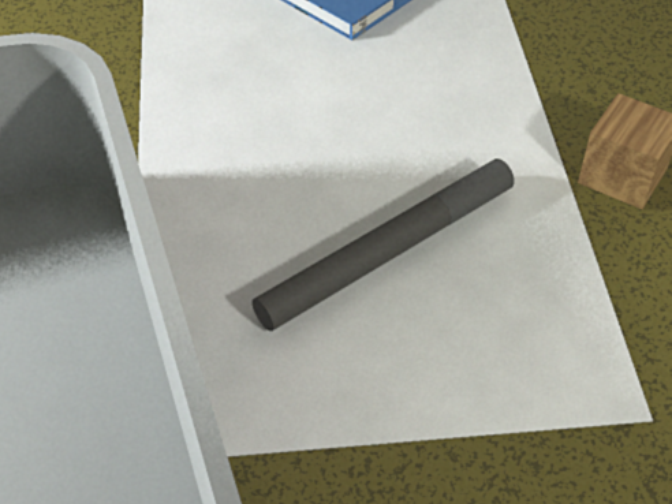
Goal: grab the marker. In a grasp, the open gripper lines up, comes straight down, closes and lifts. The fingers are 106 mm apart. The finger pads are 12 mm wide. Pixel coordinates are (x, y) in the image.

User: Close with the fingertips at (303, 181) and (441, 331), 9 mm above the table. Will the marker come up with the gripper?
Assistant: Yes.
